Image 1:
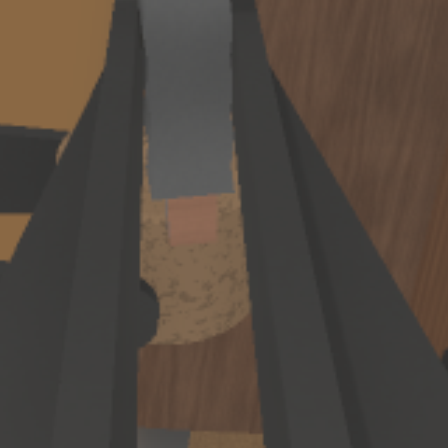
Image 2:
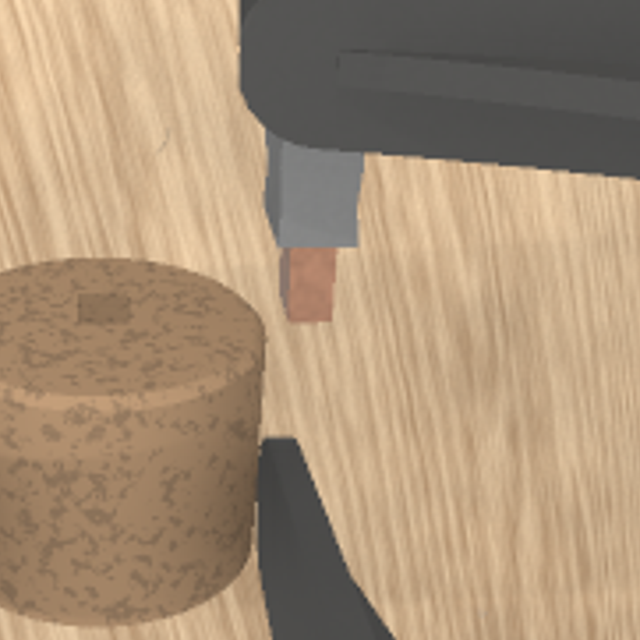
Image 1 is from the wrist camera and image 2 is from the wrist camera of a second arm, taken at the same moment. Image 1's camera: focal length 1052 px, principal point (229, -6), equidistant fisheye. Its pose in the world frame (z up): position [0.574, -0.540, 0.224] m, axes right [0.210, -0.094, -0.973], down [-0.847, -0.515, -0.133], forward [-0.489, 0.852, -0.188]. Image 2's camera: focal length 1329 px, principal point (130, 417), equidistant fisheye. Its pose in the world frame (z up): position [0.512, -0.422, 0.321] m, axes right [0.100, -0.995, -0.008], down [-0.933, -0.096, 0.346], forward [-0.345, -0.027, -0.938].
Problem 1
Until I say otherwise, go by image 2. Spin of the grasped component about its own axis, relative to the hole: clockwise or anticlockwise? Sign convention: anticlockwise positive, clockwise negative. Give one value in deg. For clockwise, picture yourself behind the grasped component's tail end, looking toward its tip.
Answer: 1
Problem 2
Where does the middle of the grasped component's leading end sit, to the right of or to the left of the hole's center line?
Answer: Right
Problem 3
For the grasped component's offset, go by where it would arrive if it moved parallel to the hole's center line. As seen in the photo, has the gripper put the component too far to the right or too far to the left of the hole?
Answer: It has put it too far to the right.
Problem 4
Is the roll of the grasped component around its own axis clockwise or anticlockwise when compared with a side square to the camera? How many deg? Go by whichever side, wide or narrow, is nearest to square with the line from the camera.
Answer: Anticlockwise, 10°
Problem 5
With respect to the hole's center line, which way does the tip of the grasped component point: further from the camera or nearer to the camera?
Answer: Further
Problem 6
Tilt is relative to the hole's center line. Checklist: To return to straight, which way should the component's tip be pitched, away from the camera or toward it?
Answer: The tip should be pitched 2° toward the camera.
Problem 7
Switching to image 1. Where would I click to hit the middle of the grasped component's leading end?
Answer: (191, 234)
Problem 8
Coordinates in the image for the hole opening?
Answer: (180, 153)
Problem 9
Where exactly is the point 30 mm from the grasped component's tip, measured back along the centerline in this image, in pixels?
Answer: (184, 28)
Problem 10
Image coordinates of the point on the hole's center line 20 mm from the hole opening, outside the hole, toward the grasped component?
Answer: (182, 32)
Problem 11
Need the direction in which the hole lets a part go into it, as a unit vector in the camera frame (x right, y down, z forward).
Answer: [-0.03, 0.90, 0.44]
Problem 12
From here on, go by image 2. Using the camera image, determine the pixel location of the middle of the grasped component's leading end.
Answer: (305, 308)
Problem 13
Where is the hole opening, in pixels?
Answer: (103, 308)
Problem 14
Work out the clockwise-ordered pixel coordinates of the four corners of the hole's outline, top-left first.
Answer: (78, 293), (128, 293), (129, 323), (77, 323)
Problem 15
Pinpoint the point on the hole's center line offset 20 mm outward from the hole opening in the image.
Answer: (103, 104)
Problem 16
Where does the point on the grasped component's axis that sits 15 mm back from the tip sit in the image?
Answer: (312, 161)
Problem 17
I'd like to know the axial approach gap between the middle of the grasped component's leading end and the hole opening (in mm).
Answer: 0 mm
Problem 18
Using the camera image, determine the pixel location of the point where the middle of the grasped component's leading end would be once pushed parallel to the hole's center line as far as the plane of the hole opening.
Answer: (304, 311)
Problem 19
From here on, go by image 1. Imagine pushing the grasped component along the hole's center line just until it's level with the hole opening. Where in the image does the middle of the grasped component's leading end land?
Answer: (191, 236)
